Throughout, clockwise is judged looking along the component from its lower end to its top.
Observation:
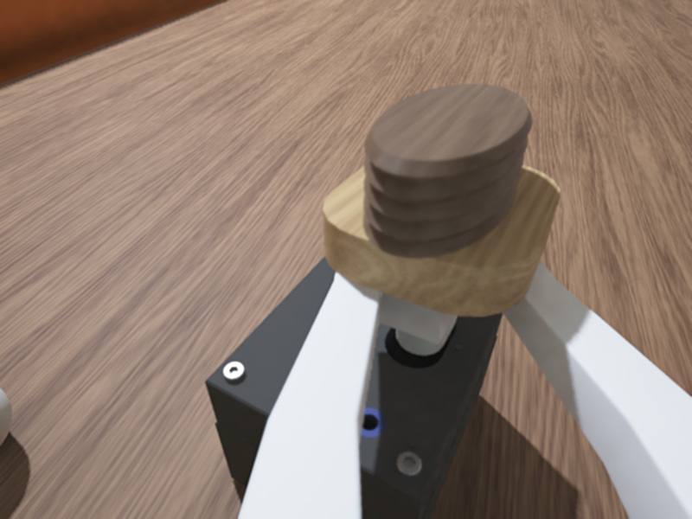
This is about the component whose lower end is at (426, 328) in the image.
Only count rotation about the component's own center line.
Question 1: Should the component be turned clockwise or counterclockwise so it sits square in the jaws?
Clockwise

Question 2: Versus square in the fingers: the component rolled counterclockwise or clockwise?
Counterclockwise
